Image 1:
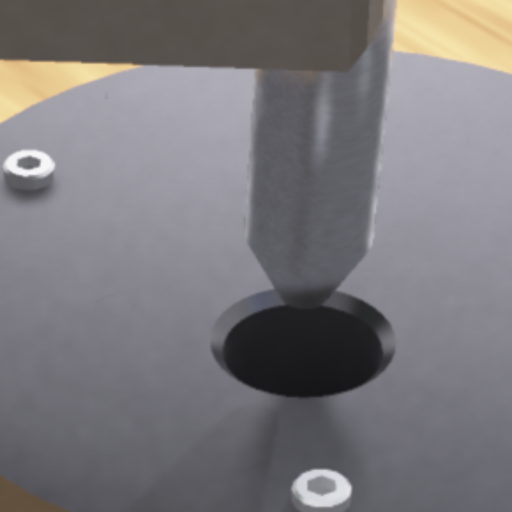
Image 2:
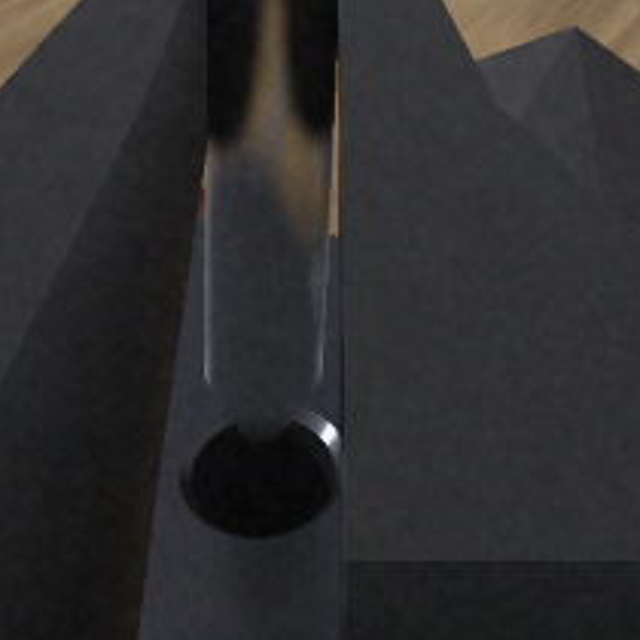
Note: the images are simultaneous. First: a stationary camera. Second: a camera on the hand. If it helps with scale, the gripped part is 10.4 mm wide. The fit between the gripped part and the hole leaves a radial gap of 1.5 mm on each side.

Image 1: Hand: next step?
Tilt the gripped part's tail end 3° to the left and 4° away from the viewer, pivoting on its lower end. Then push it straight in.
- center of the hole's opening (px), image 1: (302, 340)
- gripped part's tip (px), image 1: (303, 292)
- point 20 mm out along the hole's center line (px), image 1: (307, 136)
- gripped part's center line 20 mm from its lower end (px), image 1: (320, 93)
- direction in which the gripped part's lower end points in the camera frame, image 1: [-0.04, 0.74, 0.68]
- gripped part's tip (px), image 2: (262, 424)
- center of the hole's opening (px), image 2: (263, 465)
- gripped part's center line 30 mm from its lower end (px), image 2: (270, 127)
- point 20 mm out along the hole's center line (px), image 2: (255, 289)
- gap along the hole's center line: 5 mm
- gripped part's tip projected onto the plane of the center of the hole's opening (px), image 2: (263, 465)
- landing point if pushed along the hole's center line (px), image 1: (302, 341)
